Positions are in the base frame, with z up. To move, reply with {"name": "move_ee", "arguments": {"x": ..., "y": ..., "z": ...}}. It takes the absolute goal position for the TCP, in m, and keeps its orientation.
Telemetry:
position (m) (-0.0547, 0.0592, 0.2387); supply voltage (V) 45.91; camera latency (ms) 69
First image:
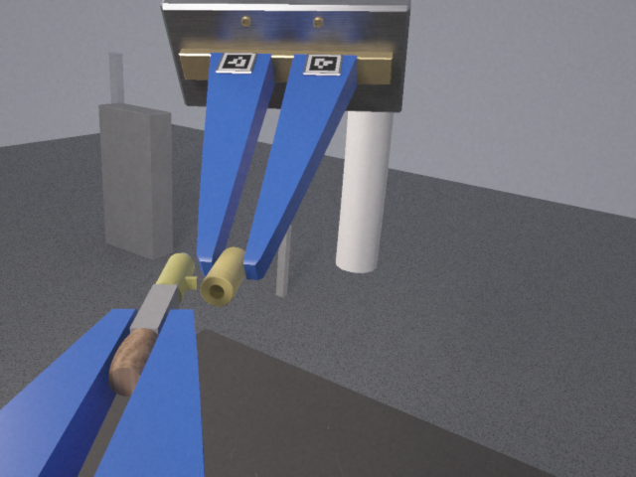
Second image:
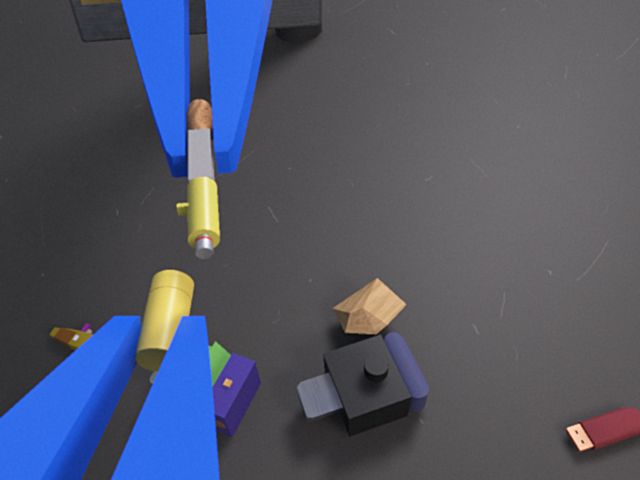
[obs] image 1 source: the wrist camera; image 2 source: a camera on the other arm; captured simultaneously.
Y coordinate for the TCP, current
0.0592
